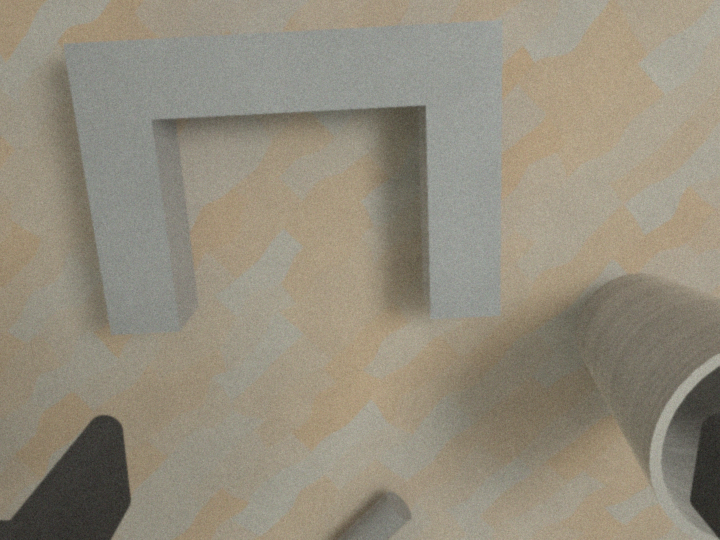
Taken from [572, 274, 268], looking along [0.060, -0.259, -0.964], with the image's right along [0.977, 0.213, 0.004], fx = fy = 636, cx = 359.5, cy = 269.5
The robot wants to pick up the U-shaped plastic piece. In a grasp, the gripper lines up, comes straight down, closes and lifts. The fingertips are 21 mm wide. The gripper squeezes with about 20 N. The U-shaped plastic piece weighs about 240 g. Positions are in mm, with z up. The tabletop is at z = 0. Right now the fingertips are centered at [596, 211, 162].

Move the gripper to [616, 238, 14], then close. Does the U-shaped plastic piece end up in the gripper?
Yes
